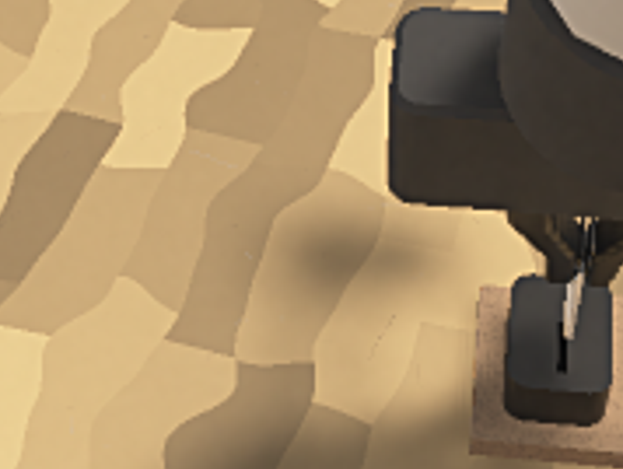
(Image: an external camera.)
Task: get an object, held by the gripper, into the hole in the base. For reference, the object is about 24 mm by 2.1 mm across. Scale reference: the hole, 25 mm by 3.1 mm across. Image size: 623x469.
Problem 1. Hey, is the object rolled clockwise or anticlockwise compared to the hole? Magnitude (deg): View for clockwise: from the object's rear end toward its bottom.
0°
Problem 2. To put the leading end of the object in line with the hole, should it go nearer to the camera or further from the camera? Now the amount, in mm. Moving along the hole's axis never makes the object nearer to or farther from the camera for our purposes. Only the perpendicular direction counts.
0.1 mm nearer
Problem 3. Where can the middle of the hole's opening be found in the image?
[562, 347]
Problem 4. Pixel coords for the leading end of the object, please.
[568, 313]
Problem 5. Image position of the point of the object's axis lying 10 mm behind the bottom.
[572, 293]
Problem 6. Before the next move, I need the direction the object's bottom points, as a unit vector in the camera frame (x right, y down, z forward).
[0.05, 0.66, 0.75]
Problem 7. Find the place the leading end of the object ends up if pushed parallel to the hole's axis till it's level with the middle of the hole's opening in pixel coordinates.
[562, 347]
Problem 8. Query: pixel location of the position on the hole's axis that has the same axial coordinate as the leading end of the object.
[568, 313]
